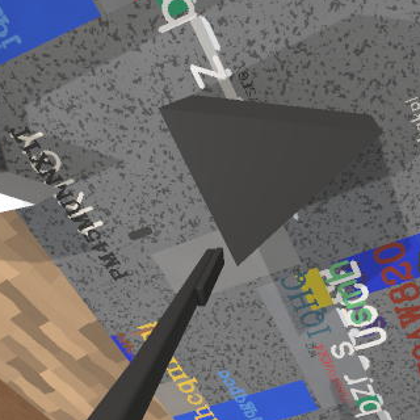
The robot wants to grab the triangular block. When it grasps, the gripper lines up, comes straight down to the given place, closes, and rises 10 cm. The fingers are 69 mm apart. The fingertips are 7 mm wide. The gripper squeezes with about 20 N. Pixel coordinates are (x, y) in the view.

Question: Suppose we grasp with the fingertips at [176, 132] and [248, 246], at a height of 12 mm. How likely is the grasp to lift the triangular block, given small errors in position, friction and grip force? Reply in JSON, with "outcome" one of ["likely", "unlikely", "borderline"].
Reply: {"outcome": "borderline"}
